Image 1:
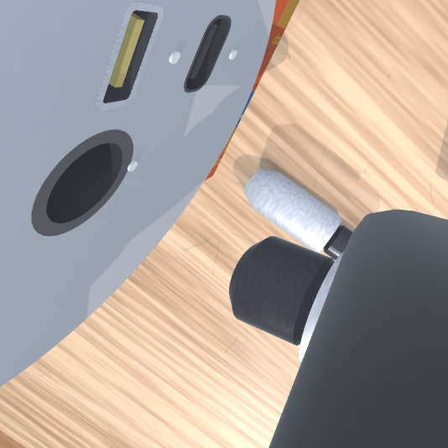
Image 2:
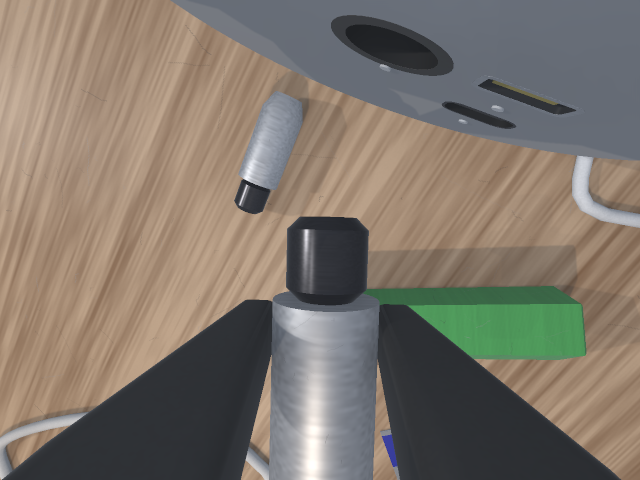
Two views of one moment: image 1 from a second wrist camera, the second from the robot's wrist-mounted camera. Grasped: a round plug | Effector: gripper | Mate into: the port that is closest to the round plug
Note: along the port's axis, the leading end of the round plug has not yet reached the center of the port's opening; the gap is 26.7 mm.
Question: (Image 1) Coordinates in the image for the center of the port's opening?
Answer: [87, 183]
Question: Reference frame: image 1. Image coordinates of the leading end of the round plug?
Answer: [247, 272]
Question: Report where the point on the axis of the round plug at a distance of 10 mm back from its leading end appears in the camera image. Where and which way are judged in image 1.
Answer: [304, 296]
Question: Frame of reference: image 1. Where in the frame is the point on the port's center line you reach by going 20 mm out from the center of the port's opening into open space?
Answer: [204, 255]
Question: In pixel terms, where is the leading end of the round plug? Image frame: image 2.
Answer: [328, 217]
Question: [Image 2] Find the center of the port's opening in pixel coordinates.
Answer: [390, 48]
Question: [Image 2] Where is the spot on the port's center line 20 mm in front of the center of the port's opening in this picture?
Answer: [341, 180]
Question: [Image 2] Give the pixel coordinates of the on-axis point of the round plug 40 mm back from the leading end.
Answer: [321, 444]
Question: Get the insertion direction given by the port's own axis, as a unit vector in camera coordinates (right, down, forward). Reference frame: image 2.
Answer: [0.34, -0.90, -0.26]
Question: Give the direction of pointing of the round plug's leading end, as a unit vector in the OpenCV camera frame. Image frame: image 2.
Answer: [0.03, -1.00, -0.05]
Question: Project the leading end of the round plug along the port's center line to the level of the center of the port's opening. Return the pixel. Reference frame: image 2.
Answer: [390, 52]
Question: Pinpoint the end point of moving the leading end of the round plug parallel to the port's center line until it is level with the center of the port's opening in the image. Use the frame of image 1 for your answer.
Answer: [97, 179]
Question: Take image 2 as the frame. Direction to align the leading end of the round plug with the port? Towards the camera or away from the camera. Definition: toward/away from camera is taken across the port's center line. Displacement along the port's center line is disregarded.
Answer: towards
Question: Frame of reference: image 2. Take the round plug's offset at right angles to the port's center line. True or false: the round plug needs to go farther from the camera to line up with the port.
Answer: False
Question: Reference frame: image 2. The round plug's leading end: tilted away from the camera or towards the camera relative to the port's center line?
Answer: away
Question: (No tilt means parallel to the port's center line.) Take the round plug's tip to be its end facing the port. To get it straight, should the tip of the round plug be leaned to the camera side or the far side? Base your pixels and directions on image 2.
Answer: Lean it 11.7° to the camera side.
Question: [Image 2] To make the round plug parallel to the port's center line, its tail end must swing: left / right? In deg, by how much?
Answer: left, 19.0 degrees
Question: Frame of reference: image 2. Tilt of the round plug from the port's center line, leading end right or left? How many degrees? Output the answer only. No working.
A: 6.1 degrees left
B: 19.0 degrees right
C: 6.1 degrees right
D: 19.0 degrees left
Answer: D
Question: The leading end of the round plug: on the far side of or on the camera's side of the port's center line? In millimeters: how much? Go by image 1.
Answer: far side, 1.4 mm
